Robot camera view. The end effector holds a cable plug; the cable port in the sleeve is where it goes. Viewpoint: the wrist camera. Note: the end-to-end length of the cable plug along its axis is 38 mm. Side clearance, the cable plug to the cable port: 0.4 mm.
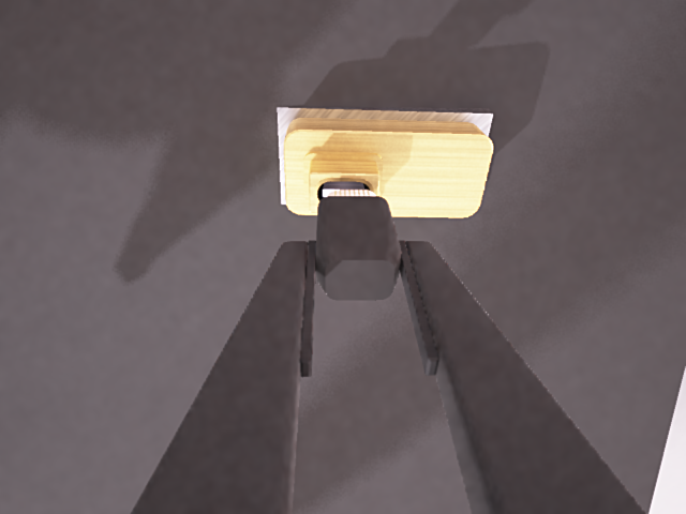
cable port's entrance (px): [343, 194]
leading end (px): [351, 201]
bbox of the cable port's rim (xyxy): [317, 181, 370, 207]
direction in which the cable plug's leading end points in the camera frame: [-0.03, -0.55, 0.84]
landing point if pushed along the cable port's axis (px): [350, 194]
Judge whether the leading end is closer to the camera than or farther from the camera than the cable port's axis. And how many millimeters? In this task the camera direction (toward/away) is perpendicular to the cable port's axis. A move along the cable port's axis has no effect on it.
0.3 mm farther
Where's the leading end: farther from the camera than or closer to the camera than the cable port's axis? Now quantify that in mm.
0.3 mm farther
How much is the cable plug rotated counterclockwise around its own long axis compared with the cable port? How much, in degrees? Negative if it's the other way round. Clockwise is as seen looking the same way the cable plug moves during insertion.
1
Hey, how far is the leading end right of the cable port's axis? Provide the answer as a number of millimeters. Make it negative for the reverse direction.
1.9
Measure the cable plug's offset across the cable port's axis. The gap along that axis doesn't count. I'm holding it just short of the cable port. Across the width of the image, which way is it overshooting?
To the right.
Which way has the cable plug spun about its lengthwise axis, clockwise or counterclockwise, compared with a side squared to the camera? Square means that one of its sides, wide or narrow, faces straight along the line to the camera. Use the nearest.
clockwise
